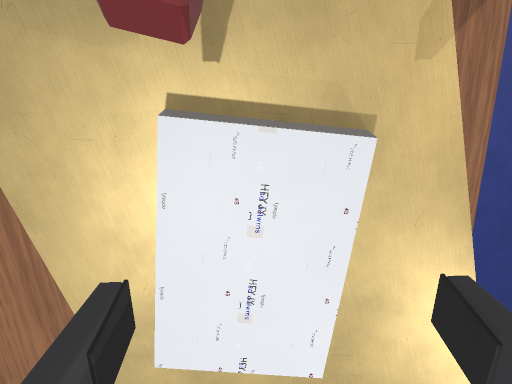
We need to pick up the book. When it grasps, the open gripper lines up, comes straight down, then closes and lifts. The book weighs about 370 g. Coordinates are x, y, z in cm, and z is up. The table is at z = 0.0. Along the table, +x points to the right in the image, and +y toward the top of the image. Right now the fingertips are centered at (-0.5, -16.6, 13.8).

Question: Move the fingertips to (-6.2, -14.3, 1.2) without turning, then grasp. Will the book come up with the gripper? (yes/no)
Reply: no

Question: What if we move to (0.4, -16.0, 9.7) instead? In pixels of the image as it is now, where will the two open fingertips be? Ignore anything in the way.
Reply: (180, 225) and (411, 221)

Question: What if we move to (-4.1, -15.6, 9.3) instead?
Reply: (69, 211) and (299, 207)

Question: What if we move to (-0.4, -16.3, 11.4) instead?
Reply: (152, 253) and (407, 248)

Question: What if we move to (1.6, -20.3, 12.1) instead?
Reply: (211, 355) and (450, 350)
